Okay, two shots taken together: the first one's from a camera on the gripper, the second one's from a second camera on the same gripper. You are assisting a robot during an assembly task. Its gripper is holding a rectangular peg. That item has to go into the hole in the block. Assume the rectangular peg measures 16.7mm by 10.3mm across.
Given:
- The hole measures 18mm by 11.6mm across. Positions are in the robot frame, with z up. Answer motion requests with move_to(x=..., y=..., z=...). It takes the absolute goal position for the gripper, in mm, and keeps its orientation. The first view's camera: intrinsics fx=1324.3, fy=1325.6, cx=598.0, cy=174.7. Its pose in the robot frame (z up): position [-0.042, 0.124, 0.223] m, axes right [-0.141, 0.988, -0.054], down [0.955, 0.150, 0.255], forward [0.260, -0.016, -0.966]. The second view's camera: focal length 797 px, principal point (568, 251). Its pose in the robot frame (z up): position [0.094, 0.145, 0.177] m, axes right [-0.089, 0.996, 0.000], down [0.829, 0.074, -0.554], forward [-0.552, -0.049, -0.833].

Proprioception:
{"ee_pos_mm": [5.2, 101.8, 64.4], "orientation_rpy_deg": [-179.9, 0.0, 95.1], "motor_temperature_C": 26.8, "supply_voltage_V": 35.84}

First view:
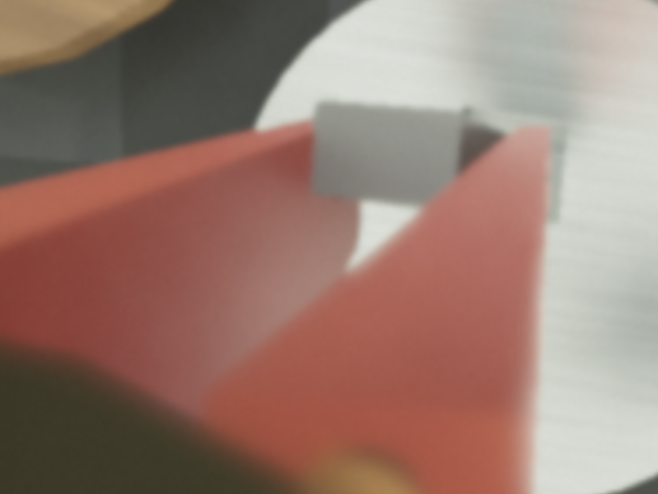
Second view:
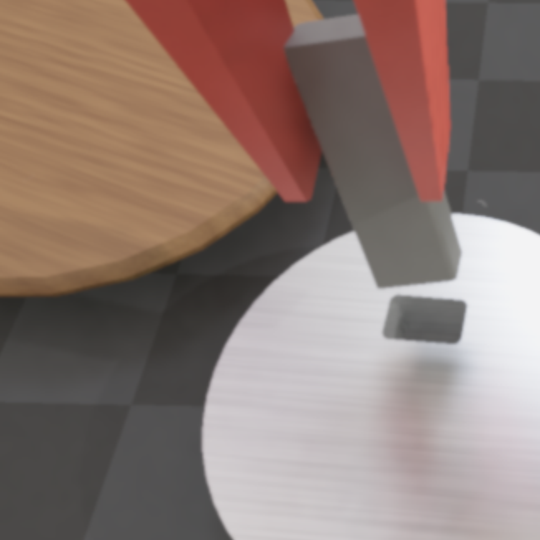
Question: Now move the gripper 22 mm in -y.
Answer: move_to(x=5.2, y=79.8, z=64.4)
